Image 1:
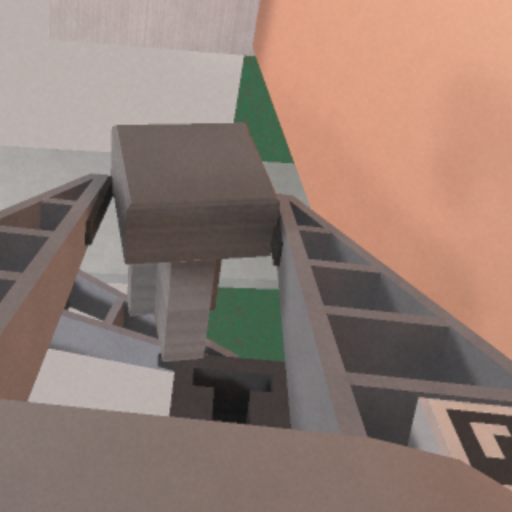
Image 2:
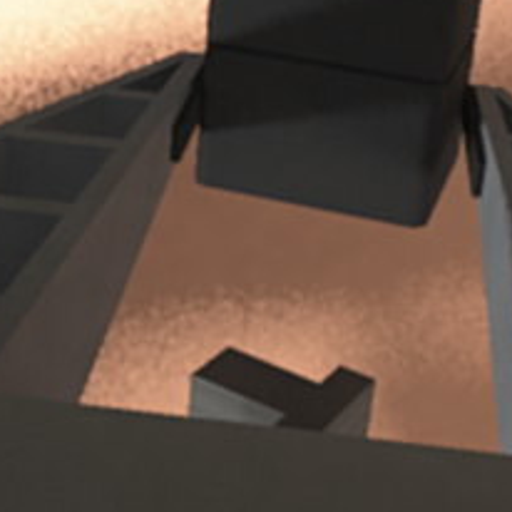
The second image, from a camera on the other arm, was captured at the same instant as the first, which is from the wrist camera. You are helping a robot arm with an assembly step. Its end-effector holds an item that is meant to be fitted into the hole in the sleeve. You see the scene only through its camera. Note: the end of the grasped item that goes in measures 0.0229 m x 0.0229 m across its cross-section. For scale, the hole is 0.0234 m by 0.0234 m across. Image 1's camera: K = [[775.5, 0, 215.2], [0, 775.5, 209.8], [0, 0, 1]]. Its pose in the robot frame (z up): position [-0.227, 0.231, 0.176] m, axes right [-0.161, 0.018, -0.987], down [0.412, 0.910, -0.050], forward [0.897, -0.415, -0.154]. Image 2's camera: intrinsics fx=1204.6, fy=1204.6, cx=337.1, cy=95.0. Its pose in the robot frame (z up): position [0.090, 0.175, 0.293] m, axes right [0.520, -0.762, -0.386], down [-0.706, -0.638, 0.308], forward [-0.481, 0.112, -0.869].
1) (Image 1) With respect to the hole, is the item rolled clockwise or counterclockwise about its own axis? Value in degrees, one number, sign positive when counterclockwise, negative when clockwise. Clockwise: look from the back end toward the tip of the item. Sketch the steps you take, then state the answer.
Across its tip, its midline runs from x=131, y=330 to x=219, y=323
Matched to the hole, that would run from x=132, y=322 to x=219, y=331
So it's rolled about 14° counterclockwise
So: 14
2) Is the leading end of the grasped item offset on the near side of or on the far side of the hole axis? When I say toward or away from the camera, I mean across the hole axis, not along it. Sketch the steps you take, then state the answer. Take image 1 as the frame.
Image 1: tip at x=176, y=326, hole at x=231, y=402
Image 2: tip at x=273, y=386, hole at x=334, y=166
Let g be the gap along the axis, d the offset away from image 1's camera, and s the offset to the right in image 1
s ≈ -16.9 mm
In image 1 it looks 17.0 mm out along the axis: 0.64 g + 0.76 d + 0.04 s = 17.0
In image 2 it looks 33.6 mm out along the axis: 0.93 g + 0.07 d - 0.36 s = 33.6
Solving: g = 29.7 mm, d = -1.8 mm
So: Near side
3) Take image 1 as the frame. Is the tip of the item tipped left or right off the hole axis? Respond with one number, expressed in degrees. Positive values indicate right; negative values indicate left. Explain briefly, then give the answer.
Tip at x=176, y=326
50 mm back along its center line: x=191, y=167
If it were straight, that would be at x=184, y=165
The difference has a component of 7.0 px right
At about 4.52 px/mm, that's 7.0 / 4.52 = 1.5 mm
Its back end leans asin(1.5 / 50) = 2° that way, so its tip points left
So: -2
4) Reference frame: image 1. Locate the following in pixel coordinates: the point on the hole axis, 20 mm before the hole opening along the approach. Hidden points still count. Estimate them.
x=237, y=353
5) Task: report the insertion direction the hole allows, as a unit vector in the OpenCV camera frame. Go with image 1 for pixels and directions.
[-0.07, 0.80, 0.59]
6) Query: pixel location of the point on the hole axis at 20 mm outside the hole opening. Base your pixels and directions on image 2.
x=321, y=282
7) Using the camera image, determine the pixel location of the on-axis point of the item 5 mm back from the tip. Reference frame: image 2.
x=270, y=414
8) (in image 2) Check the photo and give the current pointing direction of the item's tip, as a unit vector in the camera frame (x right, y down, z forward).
[0.11, -0.93, -0.34]
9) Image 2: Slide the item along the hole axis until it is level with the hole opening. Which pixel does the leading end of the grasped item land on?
x=292, y=203
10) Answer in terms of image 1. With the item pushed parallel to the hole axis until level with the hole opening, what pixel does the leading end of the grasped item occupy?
x=172, y=402
